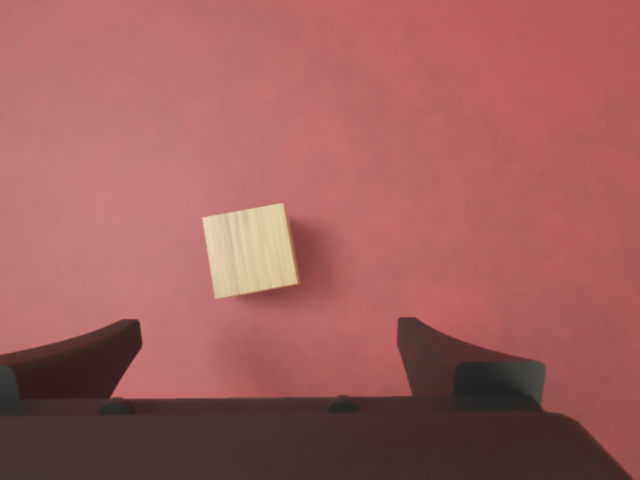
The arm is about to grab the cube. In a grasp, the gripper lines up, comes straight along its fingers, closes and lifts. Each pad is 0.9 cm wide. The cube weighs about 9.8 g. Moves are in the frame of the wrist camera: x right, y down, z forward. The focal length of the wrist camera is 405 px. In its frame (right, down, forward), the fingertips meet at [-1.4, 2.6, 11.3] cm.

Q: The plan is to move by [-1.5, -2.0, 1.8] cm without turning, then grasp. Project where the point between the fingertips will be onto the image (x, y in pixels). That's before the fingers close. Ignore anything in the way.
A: [228, 258]

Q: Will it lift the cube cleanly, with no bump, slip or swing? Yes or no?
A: Yes
